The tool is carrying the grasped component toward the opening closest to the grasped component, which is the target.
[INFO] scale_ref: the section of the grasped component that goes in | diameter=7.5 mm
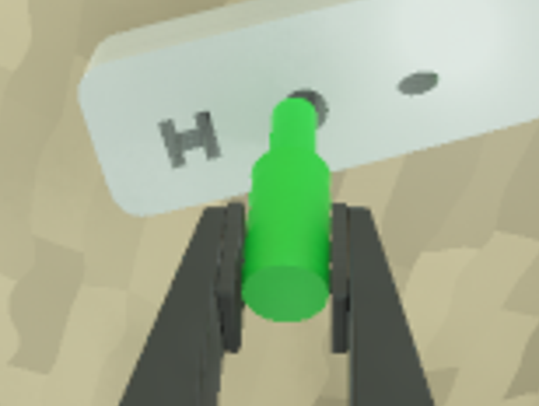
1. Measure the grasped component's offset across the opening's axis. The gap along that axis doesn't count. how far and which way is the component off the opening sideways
1.8 mm left
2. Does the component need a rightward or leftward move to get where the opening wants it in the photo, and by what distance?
Rightward, 1.8 mm
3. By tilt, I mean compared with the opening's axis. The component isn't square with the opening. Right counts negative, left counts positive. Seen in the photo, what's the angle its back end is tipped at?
9°
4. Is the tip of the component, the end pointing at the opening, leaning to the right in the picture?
Yes
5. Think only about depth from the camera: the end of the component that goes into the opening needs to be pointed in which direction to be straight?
Away from the camera
